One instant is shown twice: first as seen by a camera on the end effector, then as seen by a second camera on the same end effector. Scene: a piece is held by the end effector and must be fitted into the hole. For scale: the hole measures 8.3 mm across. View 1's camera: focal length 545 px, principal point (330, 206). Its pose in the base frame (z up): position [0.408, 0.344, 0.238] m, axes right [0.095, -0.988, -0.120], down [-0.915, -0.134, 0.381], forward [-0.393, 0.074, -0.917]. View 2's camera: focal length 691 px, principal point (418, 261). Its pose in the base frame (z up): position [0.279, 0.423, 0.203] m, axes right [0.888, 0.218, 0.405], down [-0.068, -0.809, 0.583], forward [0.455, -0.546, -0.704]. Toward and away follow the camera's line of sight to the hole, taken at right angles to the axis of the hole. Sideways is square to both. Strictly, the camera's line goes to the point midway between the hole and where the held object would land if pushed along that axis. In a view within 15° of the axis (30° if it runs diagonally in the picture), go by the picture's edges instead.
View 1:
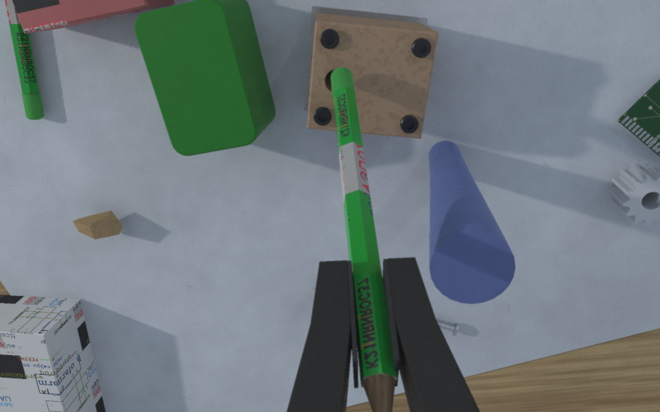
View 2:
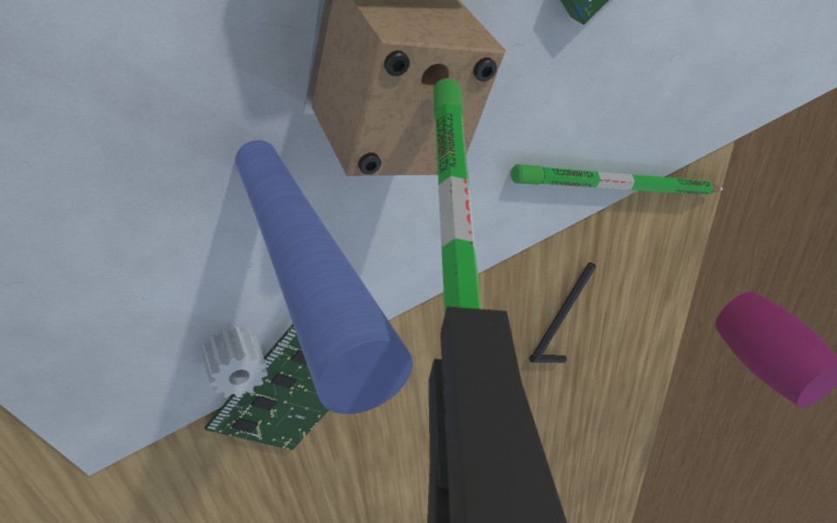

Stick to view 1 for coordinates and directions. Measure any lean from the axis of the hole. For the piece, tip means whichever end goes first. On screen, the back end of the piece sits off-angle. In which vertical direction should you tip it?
Up

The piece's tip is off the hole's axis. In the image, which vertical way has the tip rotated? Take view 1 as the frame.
Up

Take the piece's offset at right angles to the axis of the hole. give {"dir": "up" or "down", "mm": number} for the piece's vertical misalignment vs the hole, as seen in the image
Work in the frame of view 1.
{"dir": "up", "mm": 2.5}

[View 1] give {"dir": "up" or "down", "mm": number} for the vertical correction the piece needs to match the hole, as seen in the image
{"dir": "down", "mm": 2.5}

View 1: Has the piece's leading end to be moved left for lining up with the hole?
Yes

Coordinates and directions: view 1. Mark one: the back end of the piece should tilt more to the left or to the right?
left

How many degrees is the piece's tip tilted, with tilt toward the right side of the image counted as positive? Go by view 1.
-2.6°
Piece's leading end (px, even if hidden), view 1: (341, 75)
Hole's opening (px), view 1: (336, 81)
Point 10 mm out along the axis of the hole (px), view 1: (336, 86)
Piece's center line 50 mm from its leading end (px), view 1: (352, 168)
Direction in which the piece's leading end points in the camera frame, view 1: [-0.05, -0.70, 0.71]
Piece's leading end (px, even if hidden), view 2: (446, 89)
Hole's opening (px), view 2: (435, 77)
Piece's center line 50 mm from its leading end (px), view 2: (455, 210)
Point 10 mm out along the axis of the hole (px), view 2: (450, 96)
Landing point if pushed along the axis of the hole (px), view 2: (442, 82)
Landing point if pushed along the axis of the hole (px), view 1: (341, 73)

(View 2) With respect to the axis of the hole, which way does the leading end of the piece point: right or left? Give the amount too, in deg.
Right, 17.0 deg
